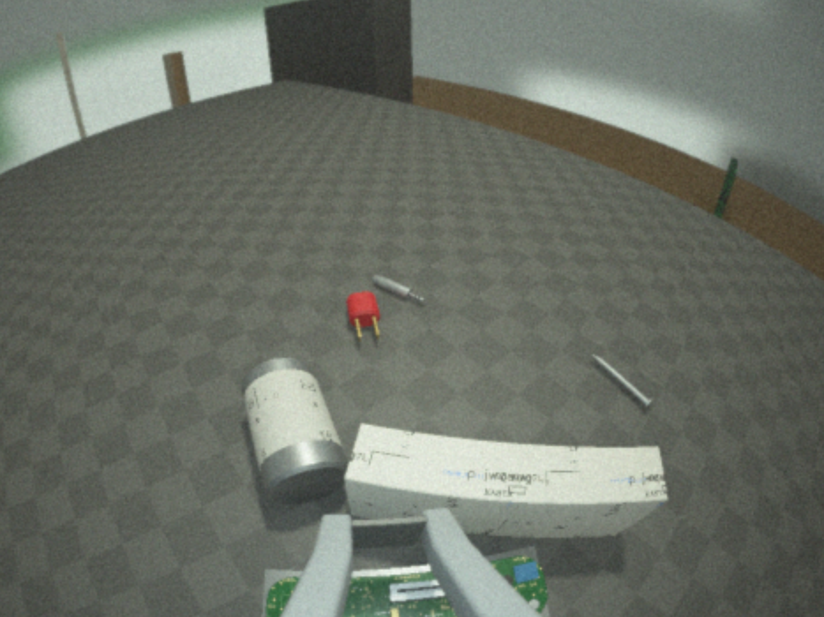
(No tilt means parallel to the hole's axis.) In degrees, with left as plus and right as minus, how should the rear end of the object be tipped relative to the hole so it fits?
+3°
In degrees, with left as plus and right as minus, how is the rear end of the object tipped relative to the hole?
-3°
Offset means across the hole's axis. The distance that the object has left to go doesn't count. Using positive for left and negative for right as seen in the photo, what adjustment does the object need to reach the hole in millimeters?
-17.1 mm
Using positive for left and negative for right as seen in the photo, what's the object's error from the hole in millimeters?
+17.1 mm
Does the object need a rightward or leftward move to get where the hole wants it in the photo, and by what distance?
Rightward, 17.1 mm
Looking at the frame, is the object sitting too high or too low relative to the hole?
Too high
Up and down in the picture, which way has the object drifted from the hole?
Up
